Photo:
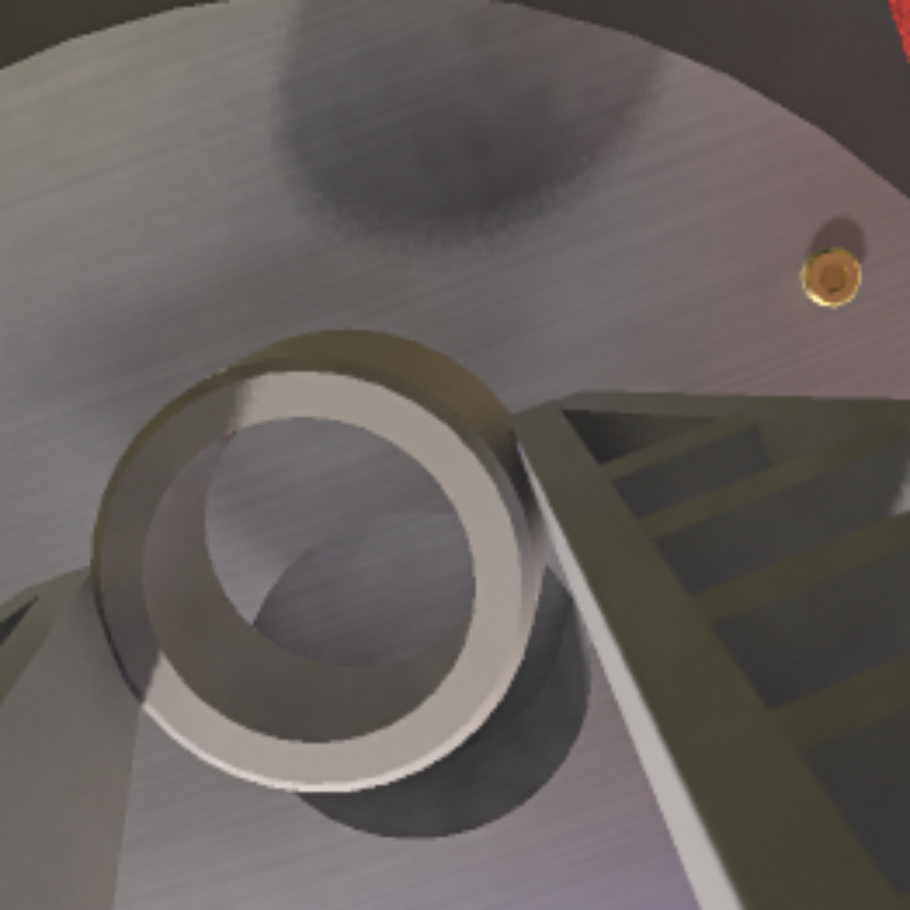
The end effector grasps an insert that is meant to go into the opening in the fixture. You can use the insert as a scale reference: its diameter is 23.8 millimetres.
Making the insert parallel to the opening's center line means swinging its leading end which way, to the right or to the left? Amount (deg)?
left, 8 degrees

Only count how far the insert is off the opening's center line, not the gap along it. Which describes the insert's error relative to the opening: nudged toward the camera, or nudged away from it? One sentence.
It's nudged toward the camera.

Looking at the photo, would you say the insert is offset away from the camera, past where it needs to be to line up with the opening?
No

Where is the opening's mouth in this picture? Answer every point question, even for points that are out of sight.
(417, 680)

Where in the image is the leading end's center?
(349, 526)

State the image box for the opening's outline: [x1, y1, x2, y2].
[243, 512, 590, 838]

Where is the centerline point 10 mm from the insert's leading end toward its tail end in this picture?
(321, 563)

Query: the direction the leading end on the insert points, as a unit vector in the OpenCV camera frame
[0.16, -0.01, 0.99]

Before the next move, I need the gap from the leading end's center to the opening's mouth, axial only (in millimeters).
14.6 mm

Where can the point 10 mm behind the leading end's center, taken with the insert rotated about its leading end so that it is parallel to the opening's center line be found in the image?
(348, 568)

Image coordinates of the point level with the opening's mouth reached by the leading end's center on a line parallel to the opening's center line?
(349, 475)

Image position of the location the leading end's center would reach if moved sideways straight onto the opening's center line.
(425, 753)

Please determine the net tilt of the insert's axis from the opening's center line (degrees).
9 degrees
